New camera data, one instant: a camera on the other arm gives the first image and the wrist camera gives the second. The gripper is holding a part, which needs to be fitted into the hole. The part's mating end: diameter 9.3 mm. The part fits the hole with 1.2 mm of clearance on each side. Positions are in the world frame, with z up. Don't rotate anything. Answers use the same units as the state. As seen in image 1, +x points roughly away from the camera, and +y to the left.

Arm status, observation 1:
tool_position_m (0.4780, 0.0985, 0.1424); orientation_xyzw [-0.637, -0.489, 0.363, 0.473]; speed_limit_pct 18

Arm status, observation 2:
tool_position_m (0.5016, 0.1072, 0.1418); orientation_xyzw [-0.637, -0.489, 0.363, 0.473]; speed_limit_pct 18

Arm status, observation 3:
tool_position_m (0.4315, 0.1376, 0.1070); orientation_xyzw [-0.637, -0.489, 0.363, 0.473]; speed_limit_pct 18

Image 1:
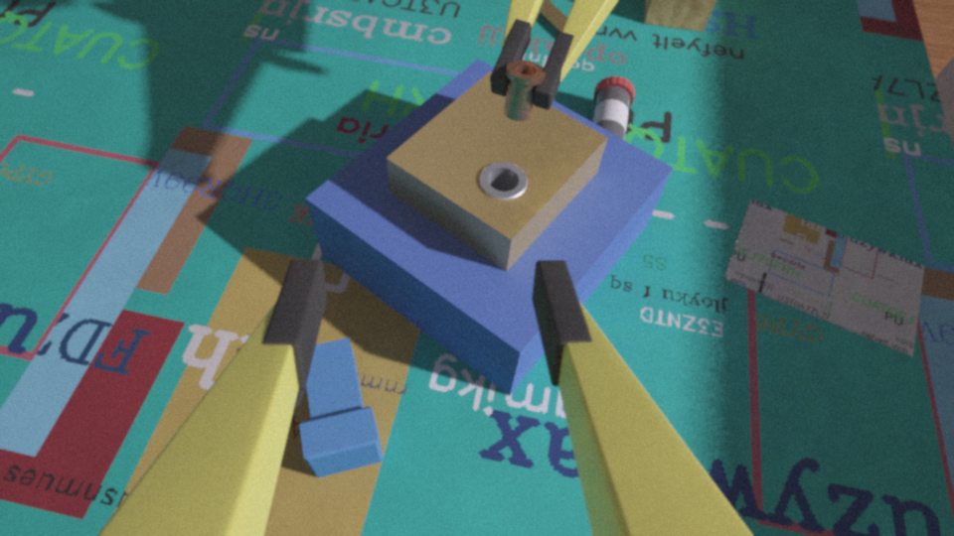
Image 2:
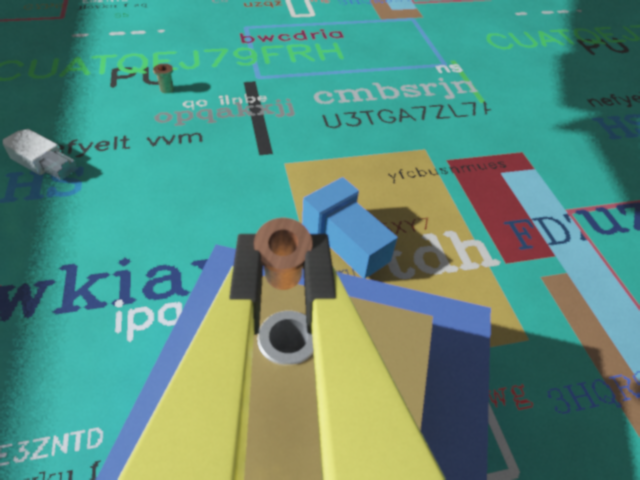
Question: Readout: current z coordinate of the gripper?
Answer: 0.1070
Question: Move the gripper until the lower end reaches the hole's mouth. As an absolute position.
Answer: (0.4307, 0.1394, 0.0737)
